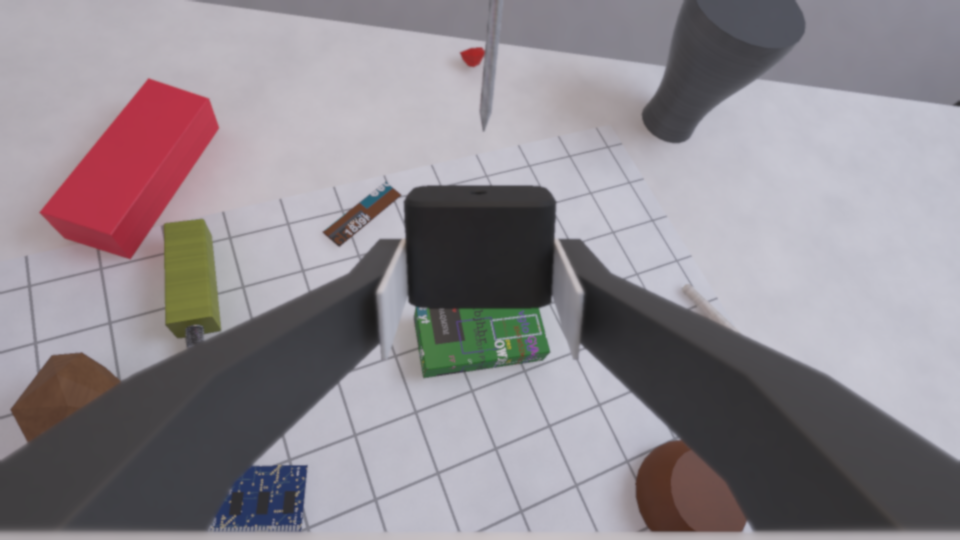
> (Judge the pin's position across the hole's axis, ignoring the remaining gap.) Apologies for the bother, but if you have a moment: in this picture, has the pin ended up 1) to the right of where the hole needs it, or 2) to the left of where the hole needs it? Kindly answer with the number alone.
1

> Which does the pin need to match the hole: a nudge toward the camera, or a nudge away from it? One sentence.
It needs a nudge away from the camera.

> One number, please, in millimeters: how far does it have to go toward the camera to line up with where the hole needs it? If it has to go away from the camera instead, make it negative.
-2.3 mm

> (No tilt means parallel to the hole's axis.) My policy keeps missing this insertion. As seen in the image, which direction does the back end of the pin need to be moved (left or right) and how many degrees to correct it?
Left, 6 degrees
